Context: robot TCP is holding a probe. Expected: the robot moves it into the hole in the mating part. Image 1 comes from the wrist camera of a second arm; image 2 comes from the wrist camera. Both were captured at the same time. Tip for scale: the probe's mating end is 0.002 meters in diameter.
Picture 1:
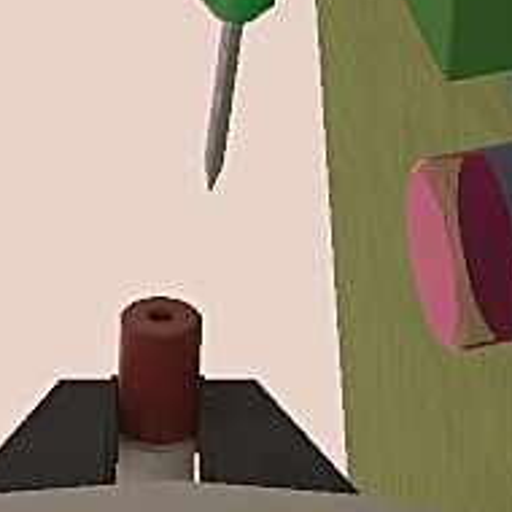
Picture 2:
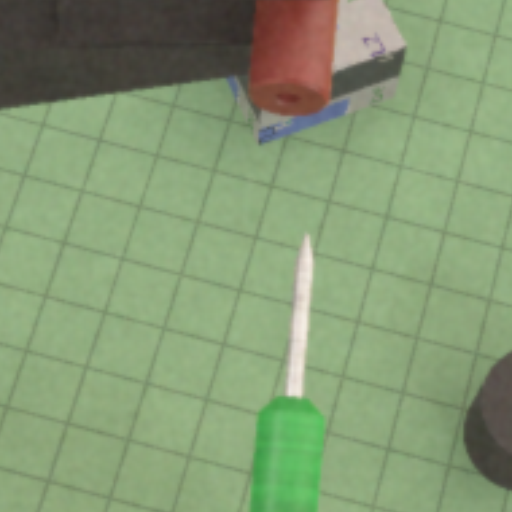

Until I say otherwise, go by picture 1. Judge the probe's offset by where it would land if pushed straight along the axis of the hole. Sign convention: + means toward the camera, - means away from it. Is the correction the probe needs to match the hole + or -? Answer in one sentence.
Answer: The correction is +.
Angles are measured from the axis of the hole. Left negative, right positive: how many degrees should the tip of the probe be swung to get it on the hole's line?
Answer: 5°
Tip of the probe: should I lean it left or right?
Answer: Right.
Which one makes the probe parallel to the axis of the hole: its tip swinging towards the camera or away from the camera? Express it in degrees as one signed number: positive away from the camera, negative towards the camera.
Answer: 1
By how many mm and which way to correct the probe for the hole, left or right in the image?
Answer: 4.5 mm left
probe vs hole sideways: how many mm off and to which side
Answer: 4.5 mm, right
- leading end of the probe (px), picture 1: (209, 190)
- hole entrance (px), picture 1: (161, 314)
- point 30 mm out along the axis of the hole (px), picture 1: (169, 33)
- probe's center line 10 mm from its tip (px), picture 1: (222, 97)
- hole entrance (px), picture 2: (288, 100)
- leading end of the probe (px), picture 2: (306, 233)
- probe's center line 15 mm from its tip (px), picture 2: (295, 371)
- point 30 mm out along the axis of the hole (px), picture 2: (261, 379)
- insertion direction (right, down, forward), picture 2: [0.09, -0.99, 0.09]
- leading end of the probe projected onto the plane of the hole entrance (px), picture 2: (316, 123)
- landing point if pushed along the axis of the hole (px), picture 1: (204, 297)
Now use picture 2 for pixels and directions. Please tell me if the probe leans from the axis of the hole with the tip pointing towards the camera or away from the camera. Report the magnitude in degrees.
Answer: 5° towards
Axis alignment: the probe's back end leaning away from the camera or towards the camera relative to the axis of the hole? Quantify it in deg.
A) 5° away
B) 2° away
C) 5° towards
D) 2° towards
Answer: A
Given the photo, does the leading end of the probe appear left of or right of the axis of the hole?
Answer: right
